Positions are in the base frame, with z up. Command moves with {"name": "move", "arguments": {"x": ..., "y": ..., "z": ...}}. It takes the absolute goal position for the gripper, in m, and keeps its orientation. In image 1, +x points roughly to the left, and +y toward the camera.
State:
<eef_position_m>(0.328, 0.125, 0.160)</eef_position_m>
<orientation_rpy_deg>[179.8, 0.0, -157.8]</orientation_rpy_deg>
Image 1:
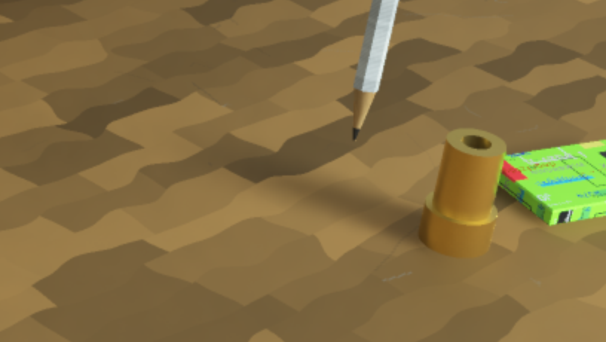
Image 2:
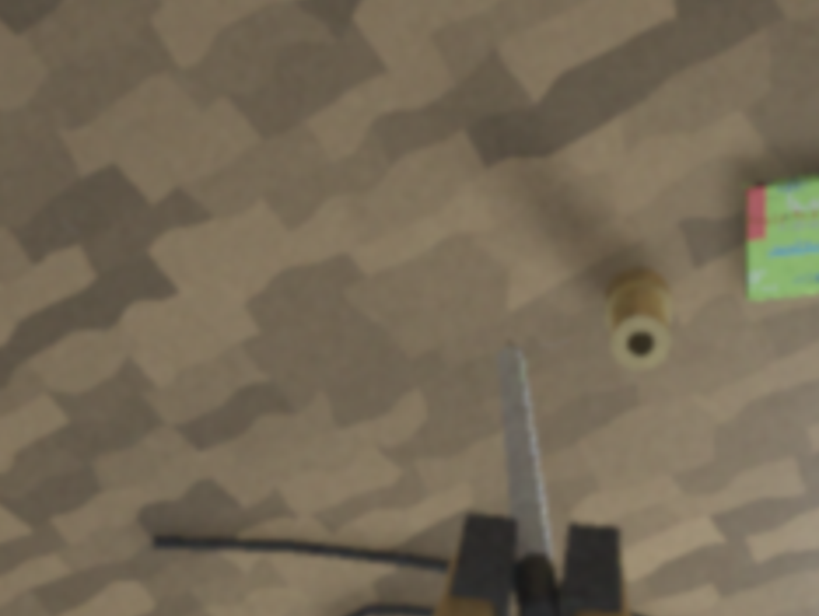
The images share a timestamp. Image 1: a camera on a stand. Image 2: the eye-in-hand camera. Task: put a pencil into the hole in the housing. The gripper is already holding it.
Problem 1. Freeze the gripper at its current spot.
{"name": "move", "arguments": {"x": 0.328, "y": 0.125, "z": 0.160}}

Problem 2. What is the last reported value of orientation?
[179.8, 0.0, -157.8]

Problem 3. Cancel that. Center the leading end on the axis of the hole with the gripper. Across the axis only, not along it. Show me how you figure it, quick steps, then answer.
Now at (0.328, 0.125, 0.160)
Move by (-0.035, -0.016, 0.000)
x: 0.328 - 0.035 = 0.293
y: 0.125 - 0.016 = 0.109
z: 0.160 + 0.000 = 0.160
So: {"name": "move", "arguments": {"x": 0.293, "y": 0.109, "z": 0.160}}
